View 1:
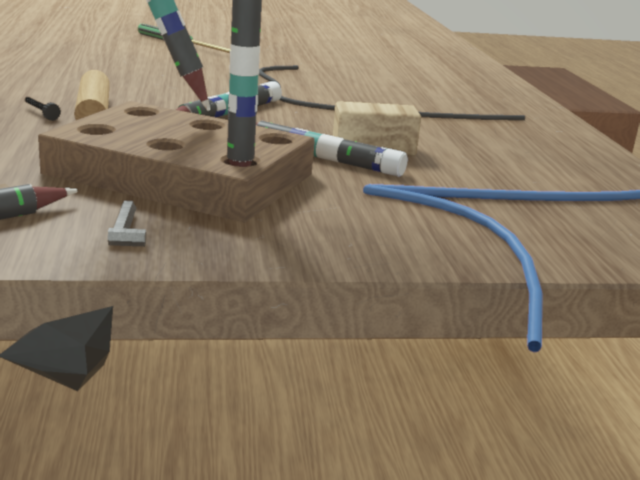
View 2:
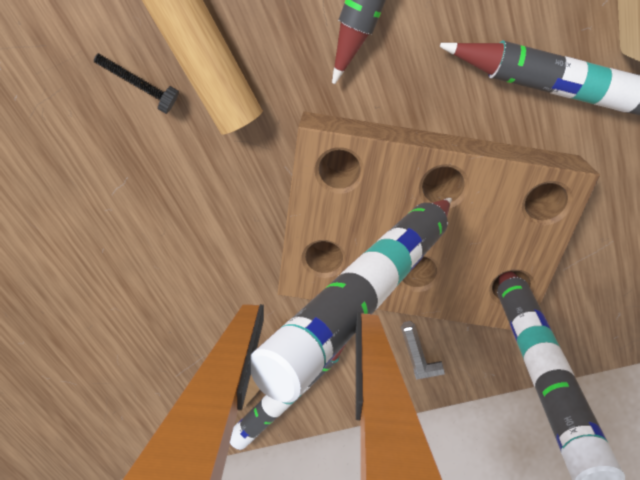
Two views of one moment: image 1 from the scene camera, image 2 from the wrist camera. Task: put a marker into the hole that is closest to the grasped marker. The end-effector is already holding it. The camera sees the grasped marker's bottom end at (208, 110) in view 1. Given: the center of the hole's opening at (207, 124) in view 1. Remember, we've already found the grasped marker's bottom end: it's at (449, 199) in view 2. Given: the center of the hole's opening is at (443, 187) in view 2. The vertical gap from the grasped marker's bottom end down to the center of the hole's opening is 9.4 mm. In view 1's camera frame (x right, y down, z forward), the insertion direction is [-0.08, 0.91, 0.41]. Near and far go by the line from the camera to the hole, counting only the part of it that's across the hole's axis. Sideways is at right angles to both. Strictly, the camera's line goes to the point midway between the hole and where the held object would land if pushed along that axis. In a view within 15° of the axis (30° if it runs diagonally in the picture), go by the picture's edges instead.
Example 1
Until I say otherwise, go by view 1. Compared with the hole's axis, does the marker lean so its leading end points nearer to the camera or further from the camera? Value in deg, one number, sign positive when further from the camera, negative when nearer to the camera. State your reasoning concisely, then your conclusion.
If it were straight, the marker would be seen about 74° from end-on
It's seen about 88° from end-on
Its tail end leans 88 - 74 = 14° further from the camera, so its leading end points nearer to the camera
Answer: -14
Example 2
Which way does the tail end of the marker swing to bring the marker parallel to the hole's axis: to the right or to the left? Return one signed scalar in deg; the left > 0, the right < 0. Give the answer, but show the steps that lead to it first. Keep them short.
Leading end at (208, 110)
50 mm back along its center line: (173, 29)
If it were straight, that would be at (211, 24)
The difference has a component of 38.0 px to the left
At about 1.76 px/mm, that's 38.0 / 1.76 = 21.6 mm
Its tail end leans asin(21.6 / 50) = 26° that way, so its leading end points to the right
Answer: -26
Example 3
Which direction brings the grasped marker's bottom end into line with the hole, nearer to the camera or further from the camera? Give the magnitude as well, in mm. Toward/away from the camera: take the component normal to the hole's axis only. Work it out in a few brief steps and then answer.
View 1: leading end at (208, 110), hole at (207, 124)
View 2: leading end at (449, 199), hole at (443, 187)
Let g be the gap along the axis, d the offset away from view 1's camera, and s the offset to the right in view 1
s ≈ 0.7 mm
In view 1 it looks 8.6 mm out along the axis: 0.96 g + 0.29 d = 8.6
In view 2 it looks 5.6 mm out along the axis: 0.44 g - 0.89 d + 0.06 s = 5.6
Solving: g = 9.4 mm, d = -1.6 mm
Answer: Further, 1.6 mm
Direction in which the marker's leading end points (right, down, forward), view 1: [0.38, 0.89, 0.23]
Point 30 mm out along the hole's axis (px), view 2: (455, 220)
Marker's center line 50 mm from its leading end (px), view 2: (401, 248)
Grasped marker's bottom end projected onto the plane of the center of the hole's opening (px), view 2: (446, 190)
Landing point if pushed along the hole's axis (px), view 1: (208, 125)
